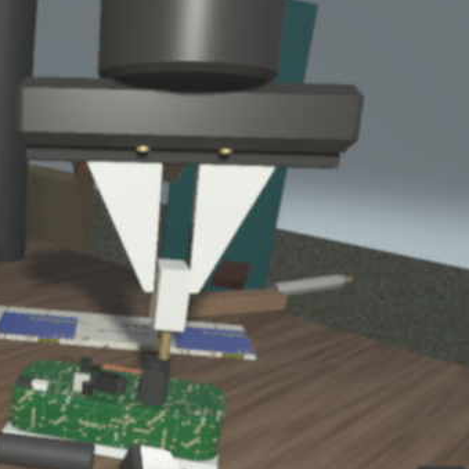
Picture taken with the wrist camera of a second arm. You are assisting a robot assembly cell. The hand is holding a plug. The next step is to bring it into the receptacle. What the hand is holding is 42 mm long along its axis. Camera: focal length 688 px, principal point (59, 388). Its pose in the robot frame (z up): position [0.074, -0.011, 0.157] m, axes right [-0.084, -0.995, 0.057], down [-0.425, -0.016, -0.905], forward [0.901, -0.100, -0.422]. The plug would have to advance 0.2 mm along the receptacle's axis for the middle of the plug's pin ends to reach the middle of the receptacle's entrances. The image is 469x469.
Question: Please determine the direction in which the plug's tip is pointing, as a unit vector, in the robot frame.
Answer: [-0.07, 0.02, -1.00]
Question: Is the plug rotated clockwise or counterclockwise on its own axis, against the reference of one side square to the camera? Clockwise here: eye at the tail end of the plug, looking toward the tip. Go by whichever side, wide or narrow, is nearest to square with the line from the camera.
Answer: Counterclockwise
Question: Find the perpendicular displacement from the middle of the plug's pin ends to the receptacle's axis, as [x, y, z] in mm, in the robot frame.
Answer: [-13.4, 5.1, 1.0]
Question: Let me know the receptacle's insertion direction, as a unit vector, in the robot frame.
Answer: [-0.07, 0.02, -1.00]
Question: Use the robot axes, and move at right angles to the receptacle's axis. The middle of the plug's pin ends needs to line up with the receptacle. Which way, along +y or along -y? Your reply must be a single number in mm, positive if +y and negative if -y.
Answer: 5.1
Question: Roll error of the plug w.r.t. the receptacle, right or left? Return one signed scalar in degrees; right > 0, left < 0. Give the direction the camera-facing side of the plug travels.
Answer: 12
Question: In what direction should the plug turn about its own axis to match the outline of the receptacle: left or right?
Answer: Left
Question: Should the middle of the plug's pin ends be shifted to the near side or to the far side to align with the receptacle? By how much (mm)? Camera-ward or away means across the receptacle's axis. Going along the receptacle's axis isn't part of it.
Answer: Near side, 14.3 mm
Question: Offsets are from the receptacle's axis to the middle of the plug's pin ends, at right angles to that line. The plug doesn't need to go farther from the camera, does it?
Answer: No, it doesn't.
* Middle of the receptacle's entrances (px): (157, 363)
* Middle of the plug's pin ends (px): (161, 353)
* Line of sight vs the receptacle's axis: 72 deg
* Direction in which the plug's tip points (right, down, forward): [-0.07, 0.93, 0.36]
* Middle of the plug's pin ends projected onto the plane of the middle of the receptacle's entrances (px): (161, 354)
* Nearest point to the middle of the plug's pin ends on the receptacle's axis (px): (157, 362)
